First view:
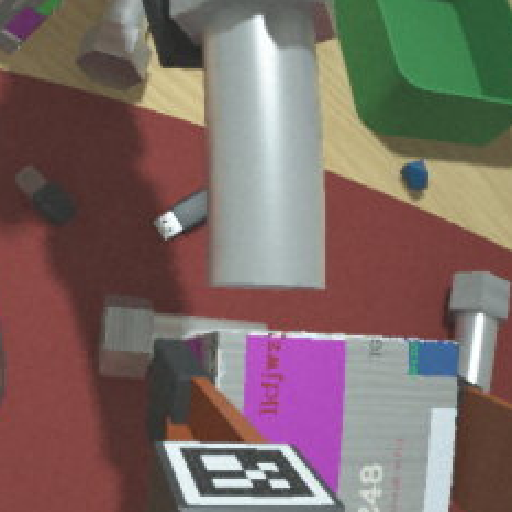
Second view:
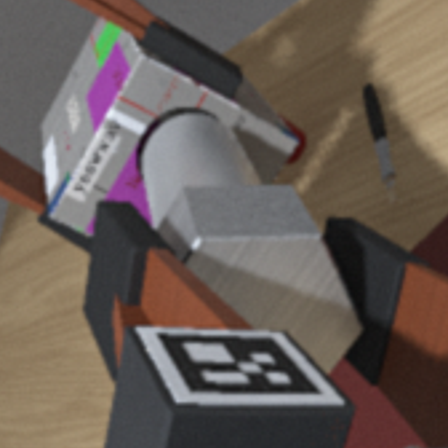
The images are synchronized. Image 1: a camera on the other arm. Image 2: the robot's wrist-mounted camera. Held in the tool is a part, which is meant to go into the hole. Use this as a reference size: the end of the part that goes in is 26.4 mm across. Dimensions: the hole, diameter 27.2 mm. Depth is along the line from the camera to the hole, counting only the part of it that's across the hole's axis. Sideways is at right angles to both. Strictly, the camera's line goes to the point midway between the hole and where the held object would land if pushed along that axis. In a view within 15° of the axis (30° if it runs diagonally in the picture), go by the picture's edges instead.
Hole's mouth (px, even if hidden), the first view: x=270, y=338
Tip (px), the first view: x=265, y=287
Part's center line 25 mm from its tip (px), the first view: x=265, y=172
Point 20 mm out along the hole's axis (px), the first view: x=271, y=247
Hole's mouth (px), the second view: x=184, y=154
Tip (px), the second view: x=192, y=163
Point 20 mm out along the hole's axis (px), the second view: x=199, y=186
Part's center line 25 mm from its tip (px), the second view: x=206, y=201
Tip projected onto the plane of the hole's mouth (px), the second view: x=184, y=147
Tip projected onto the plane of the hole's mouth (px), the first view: x=264, y=338

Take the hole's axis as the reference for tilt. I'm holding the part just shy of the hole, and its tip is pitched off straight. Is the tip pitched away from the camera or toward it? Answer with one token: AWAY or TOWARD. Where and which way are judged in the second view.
AWAY

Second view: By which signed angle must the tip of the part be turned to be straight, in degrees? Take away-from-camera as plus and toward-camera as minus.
-5°

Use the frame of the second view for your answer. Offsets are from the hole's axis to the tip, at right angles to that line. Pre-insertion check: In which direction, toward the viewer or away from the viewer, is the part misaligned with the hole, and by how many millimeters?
Toward the viewer, 2.0 mm

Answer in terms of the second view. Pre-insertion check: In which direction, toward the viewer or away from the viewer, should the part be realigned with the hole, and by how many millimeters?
Away from the viewer, 2.0 mm

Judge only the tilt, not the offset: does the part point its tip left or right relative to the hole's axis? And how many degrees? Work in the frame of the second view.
2° right

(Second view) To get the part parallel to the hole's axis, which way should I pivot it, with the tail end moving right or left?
Right

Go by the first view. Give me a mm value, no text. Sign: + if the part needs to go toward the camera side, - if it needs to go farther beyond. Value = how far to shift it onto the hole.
-1.7

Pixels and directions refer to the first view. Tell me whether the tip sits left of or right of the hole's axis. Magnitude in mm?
1.4 mm left
